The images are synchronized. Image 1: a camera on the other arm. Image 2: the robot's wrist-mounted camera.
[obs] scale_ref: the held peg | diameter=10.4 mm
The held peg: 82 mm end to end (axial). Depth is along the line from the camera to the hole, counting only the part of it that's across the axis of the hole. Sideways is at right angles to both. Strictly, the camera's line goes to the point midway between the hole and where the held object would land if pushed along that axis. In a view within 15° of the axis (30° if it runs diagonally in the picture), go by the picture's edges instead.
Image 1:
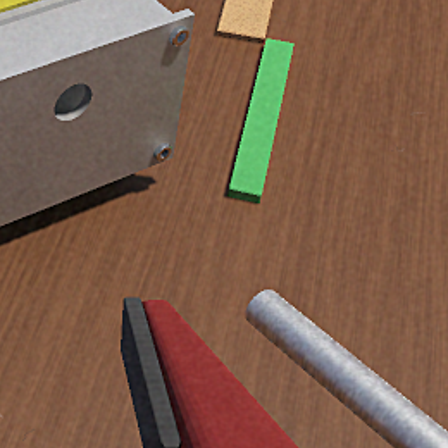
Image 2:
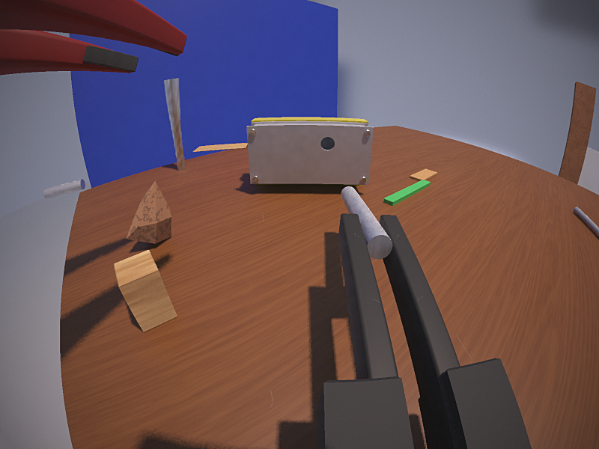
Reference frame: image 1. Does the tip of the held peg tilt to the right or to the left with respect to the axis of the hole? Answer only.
Left
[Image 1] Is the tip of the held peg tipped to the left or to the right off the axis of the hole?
Left
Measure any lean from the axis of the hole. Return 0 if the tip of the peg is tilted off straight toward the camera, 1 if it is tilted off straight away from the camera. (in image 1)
1
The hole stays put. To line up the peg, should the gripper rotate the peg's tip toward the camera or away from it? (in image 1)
Rotate the tip 7° toward the camera.
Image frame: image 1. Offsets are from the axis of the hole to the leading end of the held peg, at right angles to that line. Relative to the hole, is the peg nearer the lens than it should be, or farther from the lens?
Farther
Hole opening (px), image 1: (73, 102)
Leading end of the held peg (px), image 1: (261, 306)
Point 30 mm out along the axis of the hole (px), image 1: (132, 162)
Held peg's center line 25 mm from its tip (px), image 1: (331, 365)
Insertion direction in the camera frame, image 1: [-0.48, -0.57, 0.67]
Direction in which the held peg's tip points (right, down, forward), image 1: [-0.48, -0.44, 0.76]
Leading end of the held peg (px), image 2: (348, 193)
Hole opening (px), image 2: (327, 143)
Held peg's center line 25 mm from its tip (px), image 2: (355, 204)
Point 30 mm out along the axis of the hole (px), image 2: (330, 151)
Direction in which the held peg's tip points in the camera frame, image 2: [0.03, -0.36, 0.93]
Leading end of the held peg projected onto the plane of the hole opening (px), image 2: (336, 161)
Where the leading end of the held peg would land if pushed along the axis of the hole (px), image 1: (95, 136)
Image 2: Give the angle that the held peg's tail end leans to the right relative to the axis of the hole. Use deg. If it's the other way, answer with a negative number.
3
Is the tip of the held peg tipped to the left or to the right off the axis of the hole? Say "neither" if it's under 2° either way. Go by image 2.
Left
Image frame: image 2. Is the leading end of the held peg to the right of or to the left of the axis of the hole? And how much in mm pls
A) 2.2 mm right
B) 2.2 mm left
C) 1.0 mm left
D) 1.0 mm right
A
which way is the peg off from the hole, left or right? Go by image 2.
right
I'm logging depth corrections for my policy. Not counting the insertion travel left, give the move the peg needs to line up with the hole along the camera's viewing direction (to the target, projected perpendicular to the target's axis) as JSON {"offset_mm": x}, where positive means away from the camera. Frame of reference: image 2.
{"offset_mm": -19.1}
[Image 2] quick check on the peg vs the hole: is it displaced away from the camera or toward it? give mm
away from the camera, 19.1 mm
